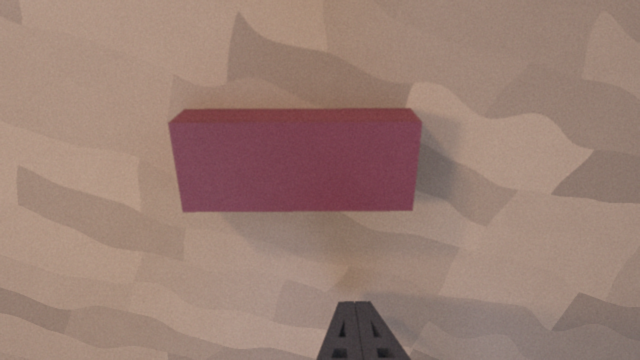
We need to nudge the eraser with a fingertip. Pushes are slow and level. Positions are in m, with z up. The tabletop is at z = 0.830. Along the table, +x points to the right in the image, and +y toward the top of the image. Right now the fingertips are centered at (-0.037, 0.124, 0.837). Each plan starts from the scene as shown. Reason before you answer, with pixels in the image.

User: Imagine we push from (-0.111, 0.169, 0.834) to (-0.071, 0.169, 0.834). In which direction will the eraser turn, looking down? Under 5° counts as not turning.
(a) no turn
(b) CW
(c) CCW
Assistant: Center of mass: (297, 159)
Path: (47, 158) to (220, 157)
The line of the push goes through the center of mass.
That leaves almost no lever to turn it.
Answer: a

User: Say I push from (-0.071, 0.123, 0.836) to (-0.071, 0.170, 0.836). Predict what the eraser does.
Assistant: Center of mass: (297, 159)
Path: (235, 314) to (217, 160)
Looking along the push, its line passes 0.019 m left of the center of mass.
Pushing on the left turns it clockwise.
Answer: It slides, and turns clockwise by about 25° (seen from above).

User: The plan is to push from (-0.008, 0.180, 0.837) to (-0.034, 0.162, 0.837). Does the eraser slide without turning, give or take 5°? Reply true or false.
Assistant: Center of mass: (297, 159)
Path: (495, 116) to (374, 190)
Looking along the push, its line passes 0.017 m left of the center of mass.
Pushing on the left turns it clockwise.
Answer: false

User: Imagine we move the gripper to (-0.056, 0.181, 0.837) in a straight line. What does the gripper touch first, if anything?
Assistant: Path of the gripper's tip: (353, 313) to (279, 113)
Height above the table: 0.007 m to 0.007 m
After 0.032 m, a finger hits the eraser at (315, 210).
Answer: The eraser

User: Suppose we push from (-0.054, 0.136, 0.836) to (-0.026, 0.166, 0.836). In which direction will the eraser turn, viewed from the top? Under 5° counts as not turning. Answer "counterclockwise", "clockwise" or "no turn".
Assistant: Center of mass: (297, 159)
Path: (293, 275) to (407, 174)
Looking along the push, its line passes 0.021 m right of the center of mass.
Pushing on the right turns it counterclockwise.
Answer: counterclockwise
